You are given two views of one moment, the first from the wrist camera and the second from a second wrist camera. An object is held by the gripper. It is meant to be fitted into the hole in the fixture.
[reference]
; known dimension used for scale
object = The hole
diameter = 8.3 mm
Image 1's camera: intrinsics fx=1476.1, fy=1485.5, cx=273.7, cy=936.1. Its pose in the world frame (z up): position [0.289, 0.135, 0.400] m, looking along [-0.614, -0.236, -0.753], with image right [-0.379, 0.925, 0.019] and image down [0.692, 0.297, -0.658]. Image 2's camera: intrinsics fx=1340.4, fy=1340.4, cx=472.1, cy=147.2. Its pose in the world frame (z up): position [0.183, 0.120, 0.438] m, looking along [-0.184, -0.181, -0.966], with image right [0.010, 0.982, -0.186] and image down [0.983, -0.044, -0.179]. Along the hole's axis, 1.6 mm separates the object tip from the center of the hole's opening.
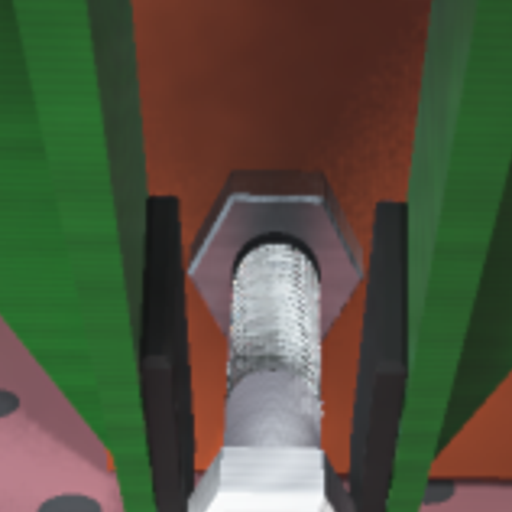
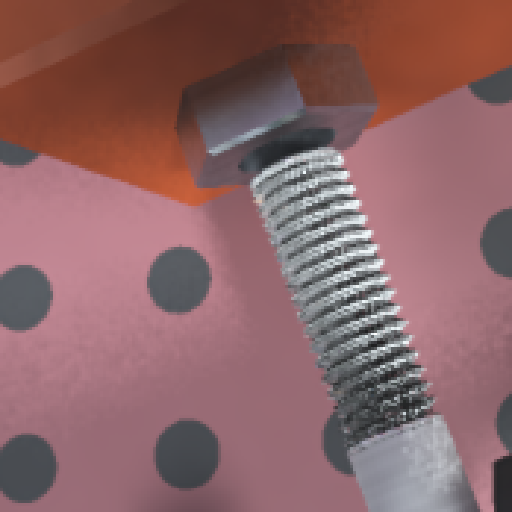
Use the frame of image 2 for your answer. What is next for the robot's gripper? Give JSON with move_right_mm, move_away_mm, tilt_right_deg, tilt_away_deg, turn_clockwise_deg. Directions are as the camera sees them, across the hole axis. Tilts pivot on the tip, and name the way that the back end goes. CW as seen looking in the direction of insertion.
{"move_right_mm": 0.0, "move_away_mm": 0.0, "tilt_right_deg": 0, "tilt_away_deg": 0, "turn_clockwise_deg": 0}
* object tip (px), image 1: (275, 285)
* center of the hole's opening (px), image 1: (275, 277)
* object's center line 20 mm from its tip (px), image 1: (273, 398)
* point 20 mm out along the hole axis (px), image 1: (273, 388)
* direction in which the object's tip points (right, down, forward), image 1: [0.01, -0.75, 0.66]
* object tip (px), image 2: (295, 168)
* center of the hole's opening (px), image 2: (288, 150)
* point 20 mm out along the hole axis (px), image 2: (376, 384)
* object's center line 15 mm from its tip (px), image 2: (361, 343)
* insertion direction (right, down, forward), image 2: [-0.37, -0.90, 0.24]
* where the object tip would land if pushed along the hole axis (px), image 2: (288, 150)
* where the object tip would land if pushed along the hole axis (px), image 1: (275, 277)
